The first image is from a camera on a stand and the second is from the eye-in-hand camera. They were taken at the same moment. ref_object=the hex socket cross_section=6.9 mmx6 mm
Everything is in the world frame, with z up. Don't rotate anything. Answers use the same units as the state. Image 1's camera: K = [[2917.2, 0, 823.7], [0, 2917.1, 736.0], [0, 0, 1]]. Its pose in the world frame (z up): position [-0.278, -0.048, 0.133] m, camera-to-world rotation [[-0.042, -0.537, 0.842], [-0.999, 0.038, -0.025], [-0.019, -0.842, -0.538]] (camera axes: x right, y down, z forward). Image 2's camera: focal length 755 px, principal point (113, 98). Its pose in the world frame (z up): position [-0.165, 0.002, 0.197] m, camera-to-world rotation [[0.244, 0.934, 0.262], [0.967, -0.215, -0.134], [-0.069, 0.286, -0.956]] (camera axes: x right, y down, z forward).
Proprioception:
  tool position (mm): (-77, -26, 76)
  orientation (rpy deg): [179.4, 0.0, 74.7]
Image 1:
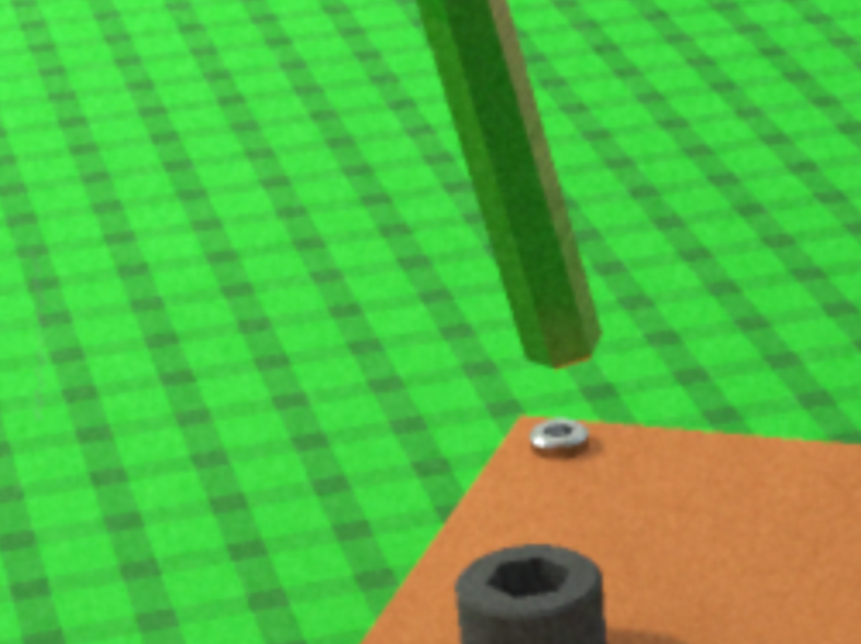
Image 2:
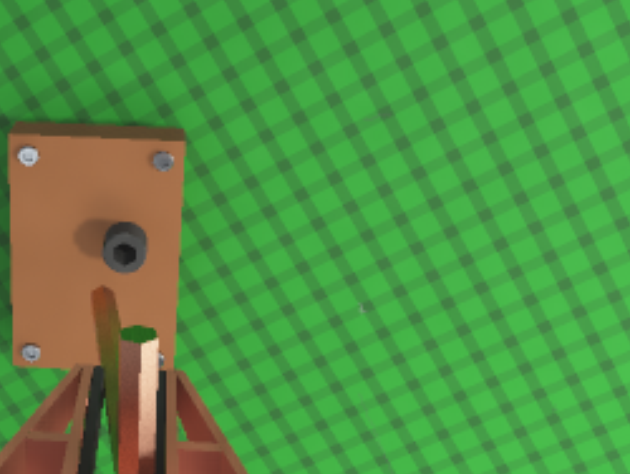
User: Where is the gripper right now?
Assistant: (-77, -26, 76)

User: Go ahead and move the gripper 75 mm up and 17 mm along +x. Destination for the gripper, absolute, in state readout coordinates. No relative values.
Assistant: (-60, -26, 151)

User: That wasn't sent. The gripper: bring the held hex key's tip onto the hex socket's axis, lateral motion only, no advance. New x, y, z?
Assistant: (-77, -22, 76)

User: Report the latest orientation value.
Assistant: [179.4, 0.0, 74.7]
